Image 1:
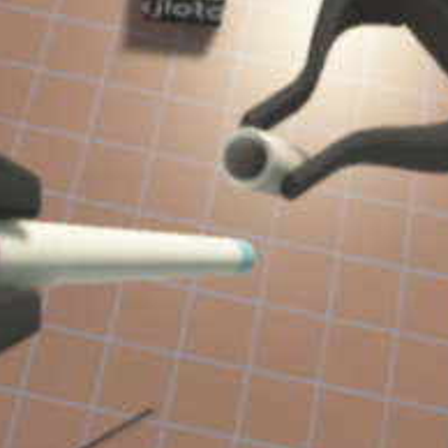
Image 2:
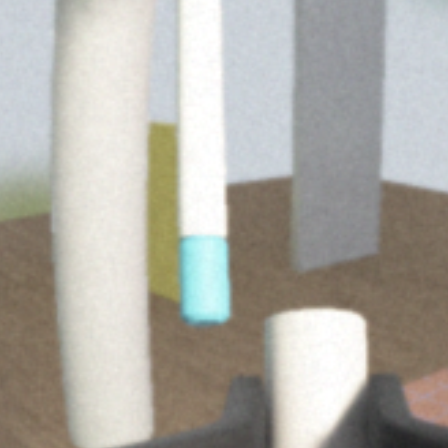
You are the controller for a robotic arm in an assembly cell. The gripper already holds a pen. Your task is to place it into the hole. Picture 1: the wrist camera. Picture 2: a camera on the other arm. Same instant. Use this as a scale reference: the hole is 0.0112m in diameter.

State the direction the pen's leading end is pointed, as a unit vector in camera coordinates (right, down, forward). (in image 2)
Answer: [0.05, 0.99, -0.12]
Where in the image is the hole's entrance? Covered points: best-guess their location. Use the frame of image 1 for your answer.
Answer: (245, 158)
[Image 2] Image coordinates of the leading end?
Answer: (204, 323)
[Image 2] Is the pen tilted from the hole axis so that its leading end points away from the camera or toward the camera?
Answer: away
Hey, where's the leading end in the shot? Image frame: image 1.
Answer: (238, 257)
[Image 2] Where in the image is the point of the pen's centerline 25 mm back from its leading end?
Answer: (200, 183)
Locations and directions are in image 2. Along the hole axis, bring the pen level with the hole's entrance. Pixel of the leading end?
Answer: (204, 343)
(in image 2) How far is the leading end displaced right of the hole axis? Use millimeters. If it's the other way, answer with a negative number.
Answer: -17
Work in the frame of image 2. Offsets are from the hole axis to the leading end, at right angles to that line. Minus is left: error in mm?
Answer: -17 mm
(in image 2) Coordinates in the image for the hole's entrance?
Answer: (314, 321)
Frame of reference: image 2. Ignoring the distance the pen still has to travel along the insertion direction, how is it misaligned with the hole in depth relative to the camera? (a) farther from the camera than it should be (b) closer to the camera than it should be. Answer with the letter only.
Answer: a
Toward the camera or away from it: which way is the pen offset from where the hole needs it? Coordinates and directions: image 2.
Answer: Away
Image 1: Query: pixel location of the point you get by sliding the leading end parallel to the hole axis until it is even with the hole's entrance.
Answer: (243, 257)
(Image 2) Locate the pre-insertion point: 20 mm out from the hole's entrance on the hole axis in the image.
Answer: (311, 195)
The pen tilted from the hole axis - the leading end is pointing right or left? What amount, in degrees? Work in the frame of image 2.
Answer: 2.4° right
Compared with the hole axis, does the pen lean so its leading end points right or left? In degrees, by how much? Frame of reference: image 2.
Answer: 2.4° right
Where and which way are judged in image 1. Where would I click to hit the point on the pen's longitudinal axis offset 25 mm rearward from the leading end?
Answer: (212, 256)
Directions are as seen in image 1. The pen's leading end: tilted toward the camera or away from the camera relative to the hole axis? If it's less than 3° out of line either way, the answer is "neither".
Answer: away
